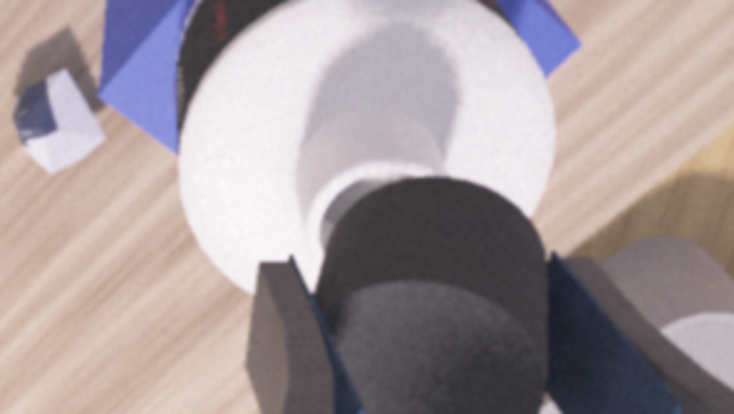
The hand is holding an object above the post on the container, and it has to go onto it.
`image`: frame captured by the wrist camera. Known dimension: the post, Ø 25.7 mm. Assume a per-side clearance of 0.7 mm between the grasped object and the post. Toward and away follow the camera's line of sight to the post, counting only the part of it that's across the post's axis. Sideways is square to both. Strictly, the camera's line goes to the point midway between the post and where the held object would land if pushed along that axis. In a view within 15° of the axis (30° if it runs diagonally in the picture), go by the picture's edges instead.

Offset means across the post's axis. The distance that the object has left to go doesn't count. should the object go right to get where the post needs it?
no

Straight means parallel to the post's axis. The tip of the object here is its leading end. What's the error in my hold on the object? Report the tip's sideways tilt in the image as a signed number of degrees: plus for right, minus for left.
14°

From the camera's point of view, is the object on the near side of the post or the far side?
The near side.

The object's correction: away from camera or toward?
Away from the camera.

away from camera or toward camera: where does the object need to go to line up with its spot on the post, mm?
away from camera, 8.2 mm
